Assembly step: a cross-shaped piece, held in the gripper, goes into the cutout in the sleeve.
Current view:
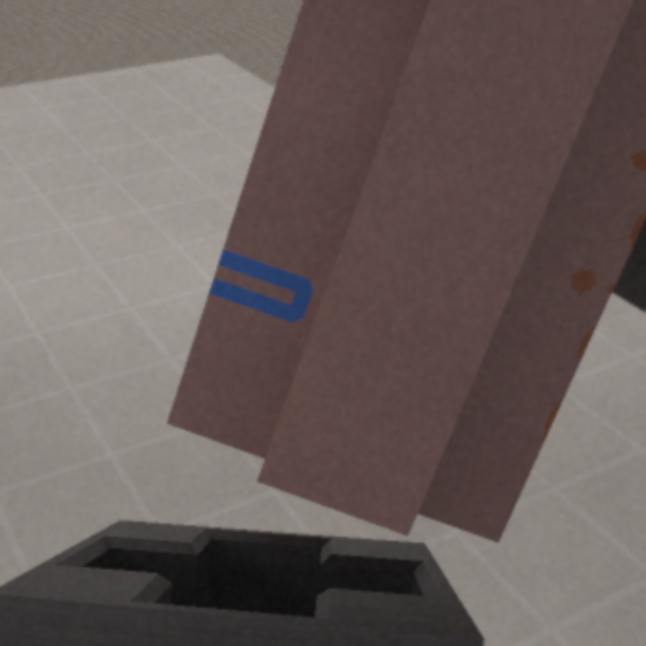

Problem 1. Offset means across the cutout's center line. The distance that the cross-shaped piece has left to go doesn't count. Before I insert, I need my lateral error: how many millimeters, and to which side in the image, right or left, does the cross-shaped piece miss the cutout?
7 mm, right
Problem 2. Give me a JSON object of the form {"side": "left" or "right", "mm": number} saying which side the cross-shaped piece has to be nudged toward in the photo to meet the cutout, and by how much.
{"side": "left", "mm": 7}
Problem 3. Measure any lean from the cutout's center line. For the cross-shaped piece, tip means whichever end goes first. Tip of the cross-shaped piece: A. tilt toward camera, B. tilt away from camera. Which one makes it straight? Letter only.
A
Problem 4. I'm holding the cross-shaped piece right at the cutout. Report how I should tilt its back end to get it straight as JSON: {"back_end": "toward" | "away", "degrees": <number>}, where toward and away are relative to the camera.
{"back_end": "away", "degrees": 7}
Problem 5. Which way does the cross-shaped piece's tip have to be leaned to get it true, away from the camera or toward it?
Toward
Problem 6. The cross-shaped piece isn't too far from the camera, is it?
Yes, it is.
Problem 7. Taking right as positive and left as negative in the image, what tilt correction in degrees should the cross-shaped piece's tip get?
16°
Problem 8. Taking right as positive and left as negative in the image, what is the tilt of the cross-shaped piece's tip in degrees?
-16°
